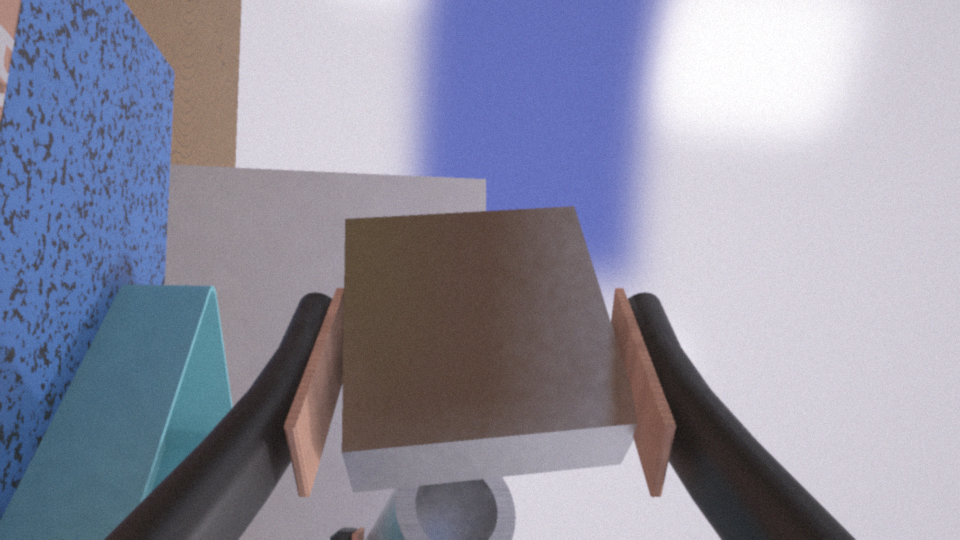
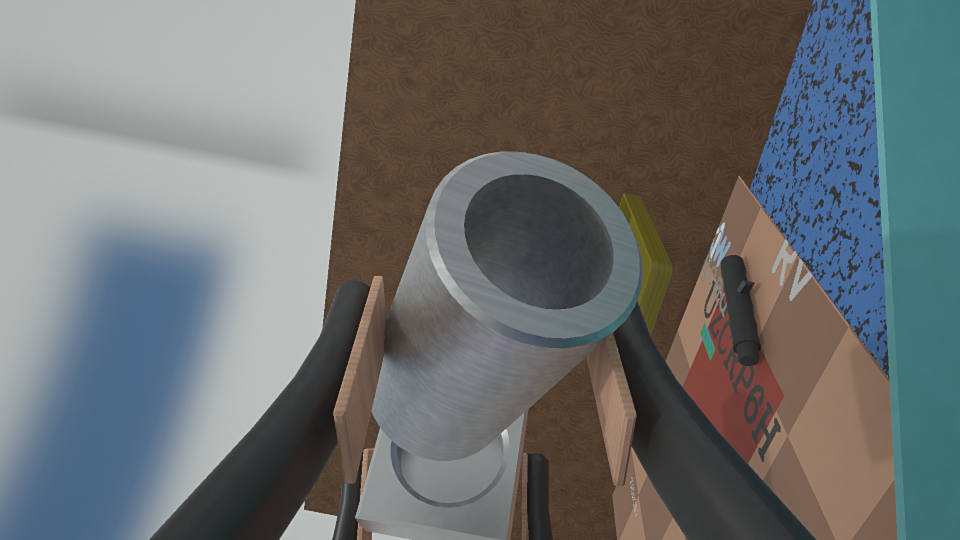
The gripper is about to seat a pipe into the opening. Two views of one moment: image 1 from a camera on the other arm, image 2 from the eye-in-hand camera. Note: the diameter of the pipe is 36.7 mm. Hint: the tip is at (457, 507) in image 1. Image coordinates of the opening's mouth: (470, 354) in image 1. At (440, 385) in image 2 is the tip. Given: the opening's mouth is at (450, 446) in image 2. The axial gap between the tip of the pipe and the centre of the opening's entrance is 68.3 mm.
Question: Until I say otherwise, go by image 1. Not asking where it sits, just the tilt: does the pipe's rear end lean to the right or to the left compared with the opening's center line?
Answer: left
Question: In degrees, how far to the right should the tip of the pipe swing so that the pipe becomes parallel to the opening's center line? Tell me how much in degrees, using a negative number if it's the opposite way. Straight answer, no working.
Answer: -17
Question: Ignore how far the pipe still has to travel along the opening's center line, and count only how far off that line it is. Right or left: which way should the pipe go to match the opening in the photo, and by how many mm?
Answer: Right, 1.0 mm
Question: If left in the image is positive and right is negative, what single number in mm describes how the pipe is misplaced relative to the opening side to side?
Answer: +1.0 mm
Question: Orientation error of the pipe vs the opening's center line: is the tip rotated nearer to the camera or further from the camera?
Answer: further
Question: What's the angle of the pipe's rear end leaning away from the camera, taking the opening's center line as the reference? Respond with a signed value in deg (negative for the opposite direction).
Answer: -4
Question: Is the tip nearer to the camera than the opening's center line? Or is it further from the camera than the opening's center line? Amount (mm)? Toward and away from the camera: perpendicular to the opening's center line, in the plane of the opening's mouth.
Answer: 8.9 mm nearer
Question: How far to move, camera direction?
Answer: 8.9 mm away from the camera.
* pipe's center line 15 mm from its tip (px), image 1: (442, 526)
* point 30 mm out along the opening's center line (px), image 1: (466, 418)
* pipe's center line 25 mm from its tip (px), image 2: (467, 346)
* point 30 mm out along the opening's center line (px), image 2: (445, 412)
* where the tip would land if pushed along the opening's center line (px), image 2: (452, 472)
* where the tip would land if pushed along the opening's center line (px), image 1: (463, 390)
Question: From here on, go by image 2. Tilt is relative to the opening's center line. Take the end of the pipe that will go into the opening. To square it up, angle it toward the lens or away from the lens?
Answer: Toward the lens
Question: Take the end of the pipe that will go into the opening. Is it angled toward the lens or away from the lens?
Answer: Away from the lens
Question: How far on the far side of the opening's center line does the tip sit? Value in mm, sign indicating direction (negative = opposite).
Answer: -8.9
